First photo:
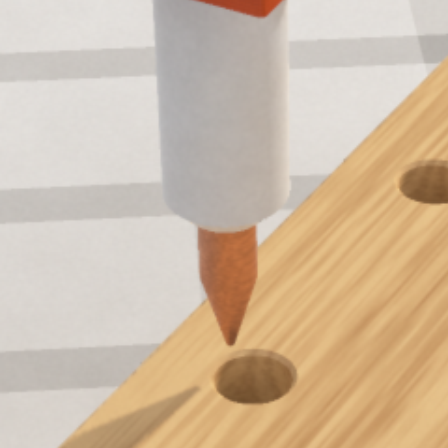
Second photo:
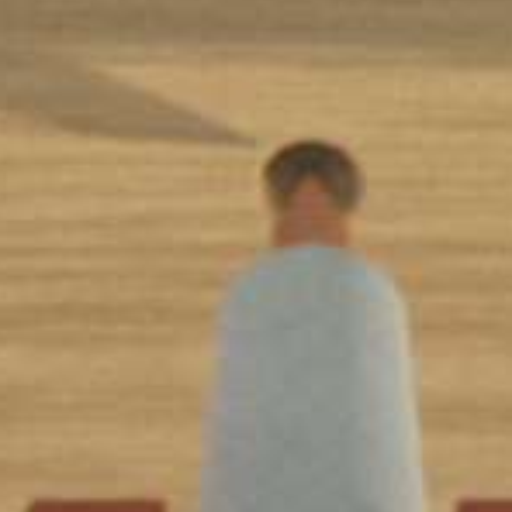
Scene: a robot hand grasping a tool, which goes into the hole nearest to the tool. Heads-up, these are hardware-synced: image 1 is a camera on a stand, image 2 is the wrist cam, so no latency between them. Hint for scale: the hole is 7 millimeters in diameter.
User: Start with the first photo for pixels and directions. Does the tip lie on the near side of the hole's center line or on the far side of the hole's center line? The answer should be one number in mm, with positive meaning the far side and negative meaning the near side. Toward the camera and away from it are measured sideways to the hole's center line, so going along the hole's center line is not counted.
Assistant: 1.2
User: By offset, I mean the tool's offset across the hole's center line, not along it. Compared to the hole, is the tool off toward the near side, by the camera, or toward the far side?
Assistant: Toward the far side, 1.2 mm.
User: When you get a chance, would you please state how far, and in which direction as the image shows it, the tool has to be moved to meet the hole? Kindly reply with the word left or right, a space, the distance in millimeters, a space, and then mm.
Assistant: right 1.9 mm
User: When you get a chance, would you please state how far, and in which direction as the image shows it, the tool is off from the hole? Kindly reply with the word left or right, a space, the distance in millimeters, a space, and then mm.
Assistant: left 1.9 mm
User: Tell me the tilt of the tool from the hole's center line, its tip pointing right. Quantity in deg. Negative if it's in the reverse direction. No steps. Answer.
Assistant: 0
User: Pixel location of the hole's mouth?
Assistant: (253, 376)
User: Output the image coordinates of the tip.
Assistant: (230, 343)
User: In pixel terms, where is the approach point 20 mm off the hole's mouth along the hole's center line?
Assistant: (250, 187)
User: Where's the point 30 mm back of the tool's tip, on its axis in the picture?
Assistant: (221, 48)
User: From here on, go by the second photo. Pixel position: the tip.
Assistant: (310, 179)
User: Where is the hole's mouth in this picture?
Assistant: (309, 187)
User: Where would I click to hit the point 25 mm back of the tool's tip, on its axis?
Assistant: (310, 425)
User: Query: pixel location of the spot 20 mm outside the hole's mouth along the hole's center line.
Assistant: (314, 365)
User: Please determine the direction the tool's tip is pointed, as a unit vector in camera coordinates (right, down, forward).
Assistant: [0.00, -0.44, 0.90]
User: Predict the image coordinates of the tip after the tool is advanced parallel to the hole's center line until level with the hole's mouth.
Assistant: (310, 158)
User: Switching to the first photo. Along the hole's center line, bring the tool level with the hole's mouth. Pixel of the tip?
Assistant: (231, 368)
